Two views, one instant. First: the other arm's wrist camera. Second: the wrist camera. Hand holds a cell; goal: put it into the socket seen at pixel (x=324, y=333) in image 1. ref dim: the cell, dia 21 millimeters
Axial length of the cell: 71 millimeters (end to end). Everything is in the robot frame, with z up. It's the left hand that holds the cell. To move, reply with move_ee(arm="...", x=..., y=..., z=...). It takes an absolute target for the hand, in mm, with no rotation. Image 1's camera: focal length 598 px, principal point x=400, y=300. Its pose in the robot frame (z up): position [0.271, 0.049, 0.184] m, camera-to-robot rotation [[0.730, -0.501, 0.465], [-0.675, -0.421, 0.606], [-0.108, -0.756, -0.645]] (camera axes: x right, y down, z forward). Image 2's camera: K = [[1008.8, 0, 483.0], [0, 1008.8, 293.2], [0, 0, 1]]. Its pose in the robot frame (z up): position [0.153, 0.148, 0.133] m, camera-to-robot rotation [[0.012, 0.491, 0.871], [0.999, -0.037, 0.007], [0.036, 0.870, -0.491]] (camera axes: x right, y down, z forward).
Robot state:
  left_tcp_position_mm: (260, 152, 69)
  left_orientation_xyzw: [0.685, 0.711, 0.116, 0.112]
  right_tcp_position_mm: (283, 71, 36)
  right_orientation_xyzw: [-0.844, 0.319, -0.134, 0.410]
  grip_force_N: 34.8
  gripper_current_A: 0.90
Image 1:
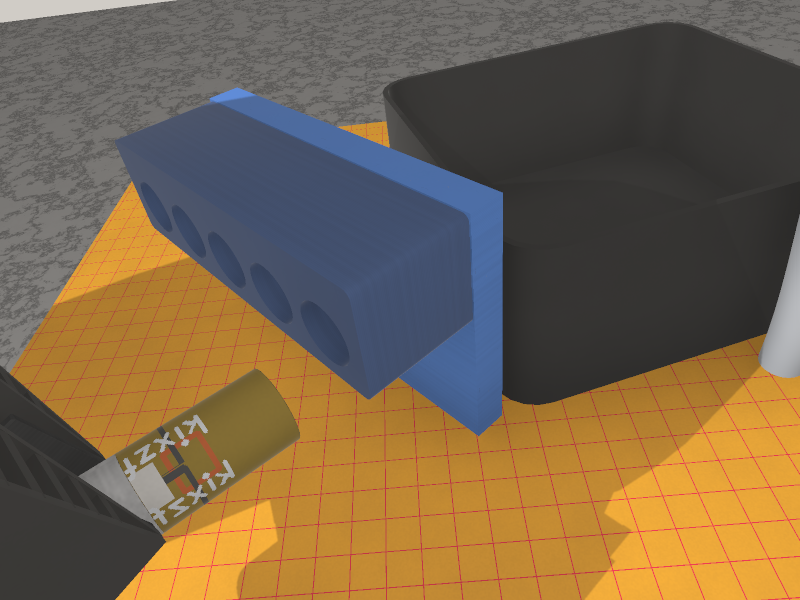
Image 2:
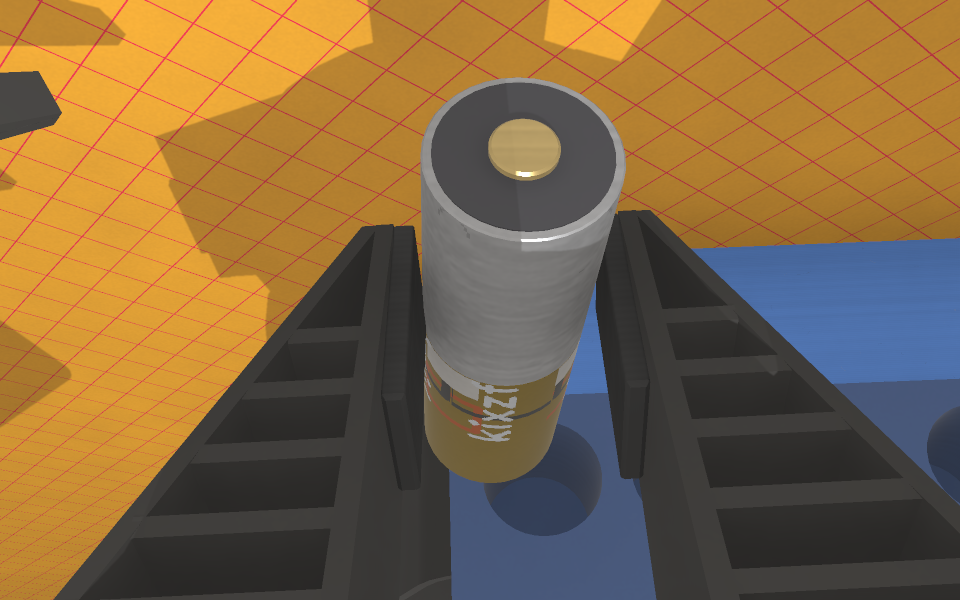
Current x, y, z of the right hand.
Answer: (283, 71, 36)
